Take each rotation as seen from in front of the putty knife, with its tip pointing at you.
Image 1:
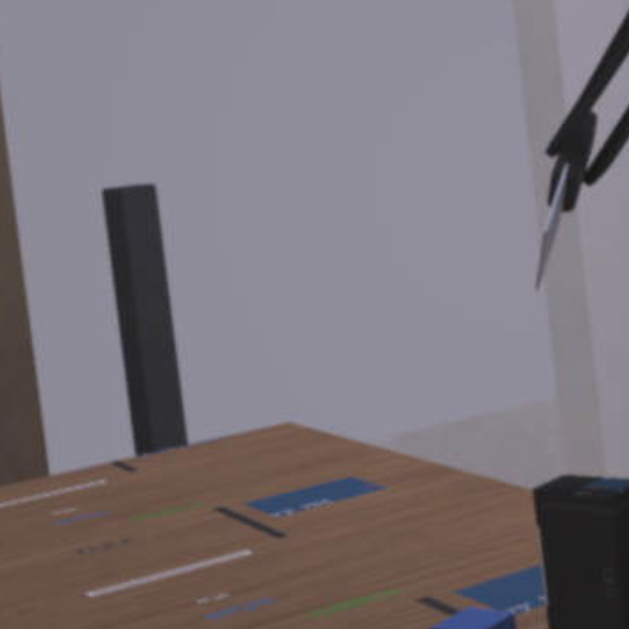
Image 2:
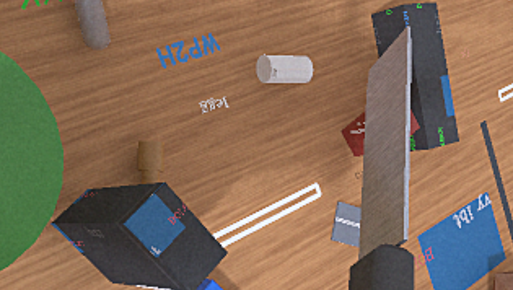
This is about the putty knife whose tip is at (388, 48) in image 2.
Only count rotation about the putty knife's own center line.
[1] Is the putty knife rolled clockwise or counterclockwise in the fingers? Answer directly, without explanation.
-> counterclockwise
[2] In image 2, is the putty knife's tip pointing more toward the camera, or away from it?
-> away
